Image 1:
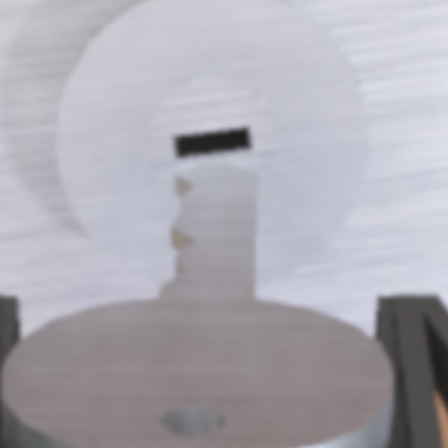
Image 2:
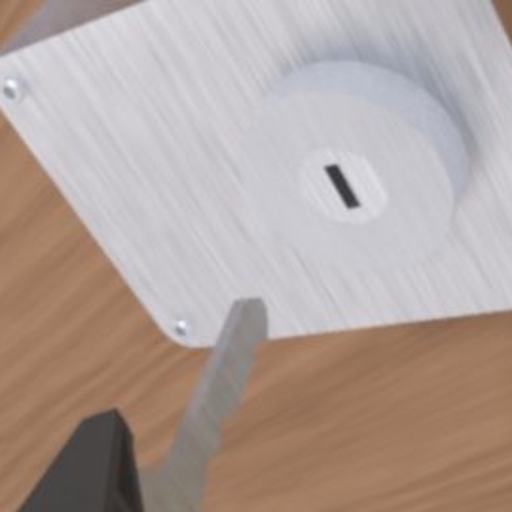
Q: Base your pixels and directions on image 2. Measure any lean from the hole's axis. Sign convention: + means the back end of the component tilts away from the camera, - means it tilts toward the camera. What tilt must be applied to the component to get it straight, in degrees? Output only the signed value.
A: +2.9
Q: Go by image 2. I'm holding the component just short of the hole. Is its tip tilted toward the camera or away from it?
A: Away from the camera.
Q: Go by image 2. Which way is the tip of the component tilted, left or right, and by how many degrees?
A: Left, 5.1 degrees
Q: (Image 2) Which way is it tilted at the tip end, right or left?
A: left
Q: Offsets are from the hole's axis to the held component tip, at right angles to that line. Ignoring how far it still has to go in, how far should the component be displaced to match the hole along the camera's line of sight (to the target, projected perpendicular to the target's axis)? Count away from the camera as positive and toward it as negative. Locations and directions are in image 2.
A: -1 mm
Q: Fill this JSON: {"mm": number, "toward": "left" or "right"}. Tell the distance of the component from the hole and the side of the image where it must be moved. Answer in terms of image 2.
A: {"mm": 2, "toward": "right"}
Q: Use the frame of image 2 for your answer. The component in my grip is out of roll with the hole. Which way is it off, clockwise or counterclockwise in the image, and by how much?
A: Clockwise, by 7.5°.
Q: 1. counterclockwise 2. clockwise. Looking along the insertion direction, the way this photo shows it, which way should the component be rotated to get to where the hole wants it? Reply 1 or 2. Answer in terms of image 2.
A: 1
